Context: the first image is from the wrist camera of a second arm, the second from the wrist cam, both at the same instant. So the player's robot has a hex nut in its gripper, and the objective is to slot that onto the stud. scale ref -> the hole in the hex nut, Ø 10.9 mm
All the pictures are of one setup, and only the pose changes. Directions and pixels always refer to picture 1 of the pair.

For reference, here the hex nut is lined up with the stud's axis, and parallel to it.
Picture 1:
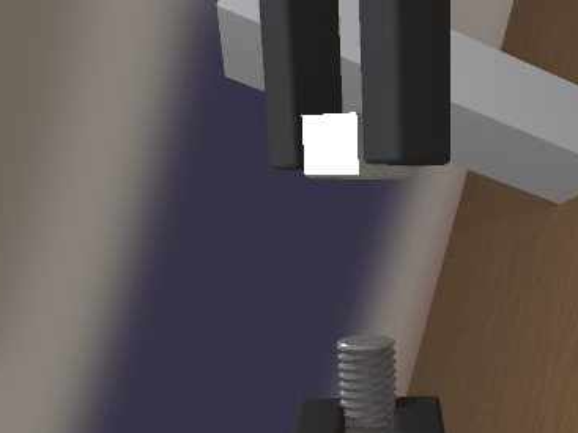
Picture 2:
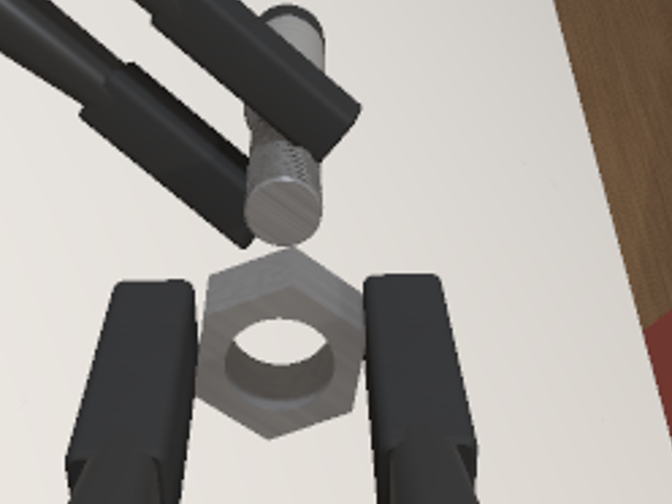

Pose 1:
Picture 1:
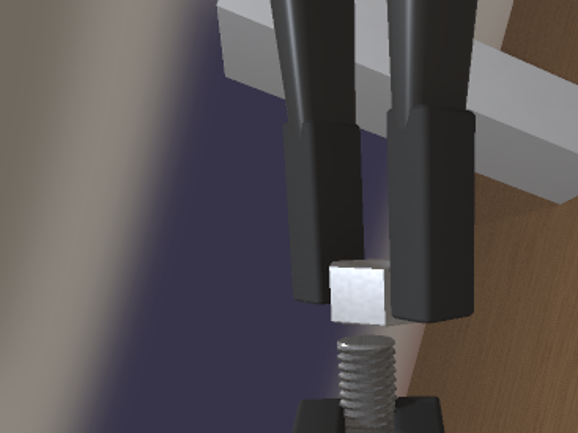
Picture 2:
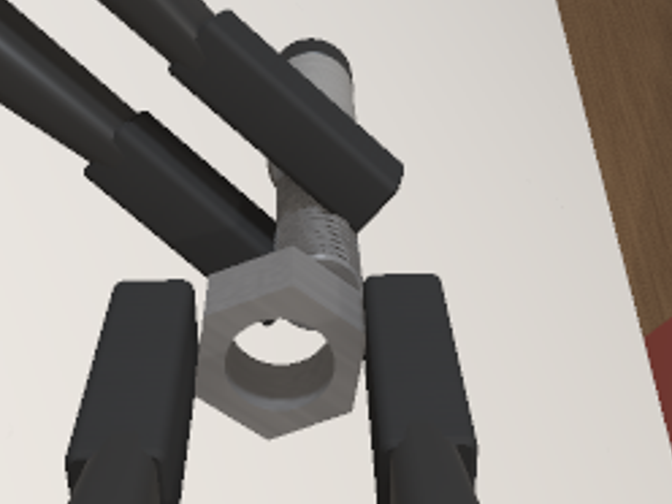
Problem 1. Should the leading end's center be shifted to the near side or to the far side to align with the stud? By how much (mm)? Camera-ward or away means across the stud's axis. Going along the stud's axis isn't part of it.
3 mm to the far side

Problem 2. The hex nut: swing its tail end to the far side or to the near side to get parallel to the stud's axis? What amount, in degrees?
0°

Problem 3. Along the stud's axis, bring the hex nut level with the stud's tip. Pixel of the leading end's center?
(384, 343)

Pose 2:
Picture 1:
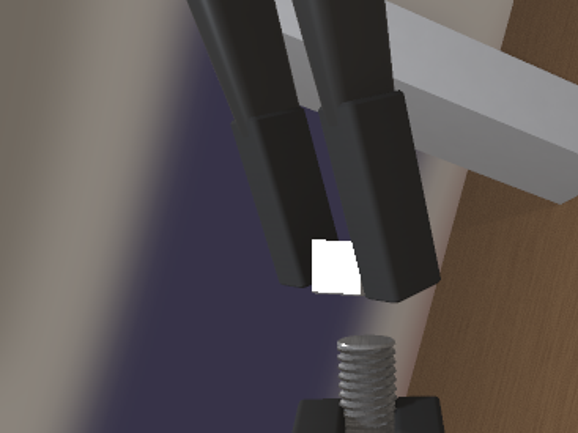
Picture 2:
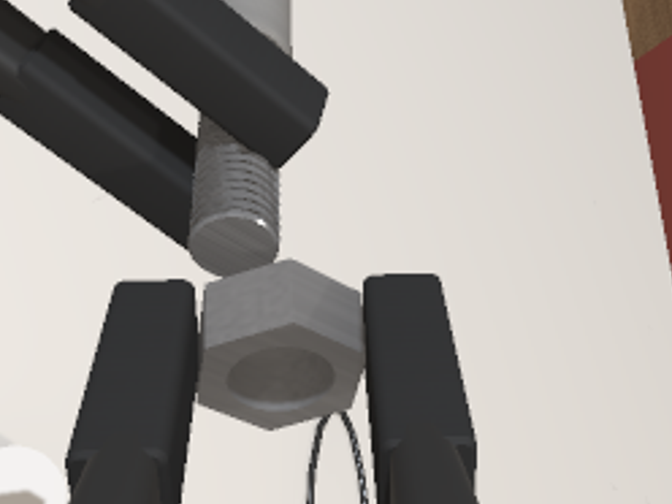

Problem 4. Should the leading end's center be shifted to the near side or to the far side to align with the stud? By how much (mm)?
6 mm to the near side

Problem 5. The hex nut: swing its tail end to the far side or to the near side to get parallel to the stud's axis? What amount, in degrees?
5° to the near side

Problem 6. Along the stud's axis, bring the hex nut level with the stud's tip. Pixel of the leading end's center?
(363, 333)

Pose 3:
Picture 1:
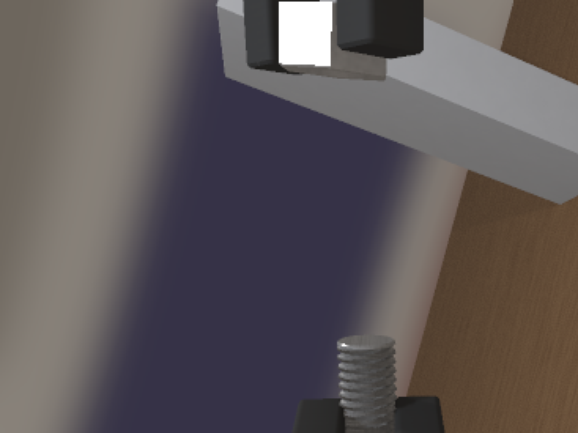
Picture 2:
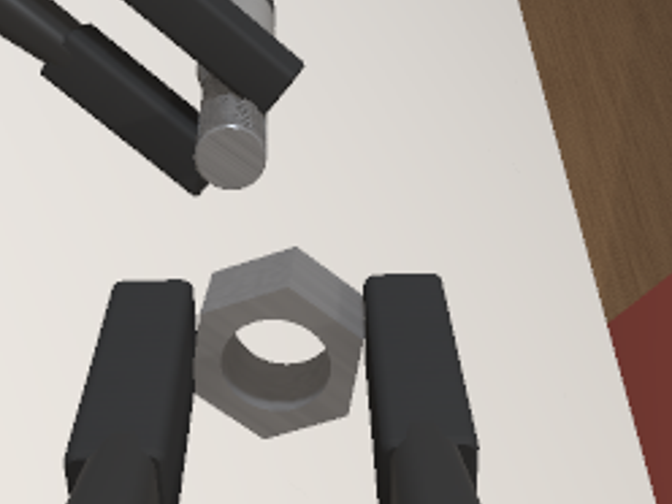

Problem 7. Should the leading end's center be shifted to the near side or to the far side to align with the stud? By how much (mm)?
6 mm to the near side

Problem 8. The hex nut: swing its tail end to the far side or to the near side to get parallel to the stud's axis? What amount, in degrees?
5° to the far side

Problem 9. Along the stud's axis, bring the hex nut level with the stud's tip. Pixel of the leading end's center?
(345, 334)

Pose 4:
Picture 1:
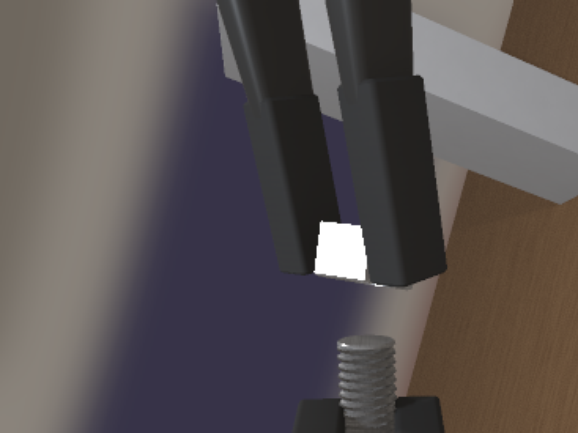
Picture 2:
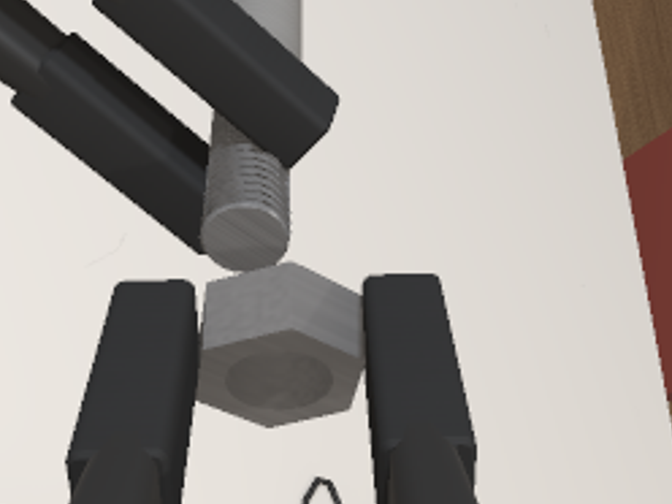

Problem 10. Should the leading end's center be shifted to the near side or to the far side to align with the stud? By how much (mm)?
5 mm to the near side

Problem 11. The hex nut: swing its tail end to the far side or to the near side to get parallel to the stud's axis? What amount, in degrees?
8° to the near side

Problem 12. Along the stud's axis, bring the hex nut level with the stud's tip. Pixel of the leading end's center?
(365, 334)

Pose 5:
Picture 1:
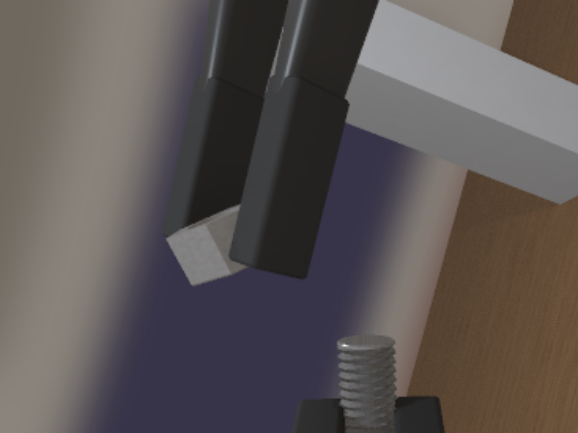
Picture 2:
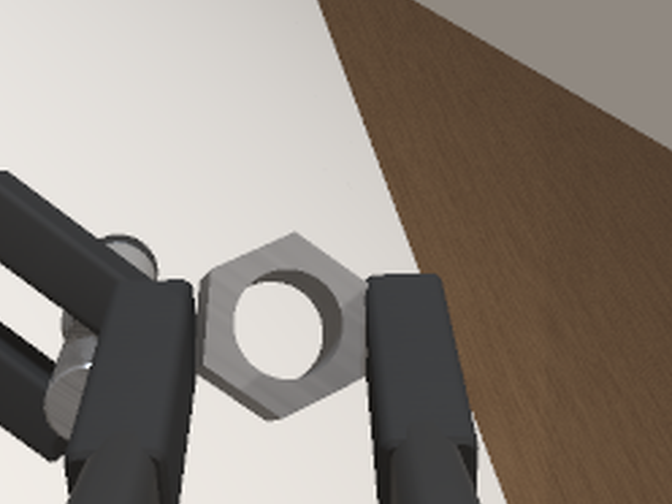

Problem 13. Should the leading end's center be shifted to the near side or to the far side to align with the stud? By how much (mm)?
11 mm to the near side

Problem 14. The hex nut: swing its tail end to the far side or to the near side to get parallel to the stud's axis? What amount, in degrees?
5° to the far side

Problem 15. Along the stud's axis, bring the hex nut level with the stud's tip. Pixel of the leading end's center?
(247, 332)
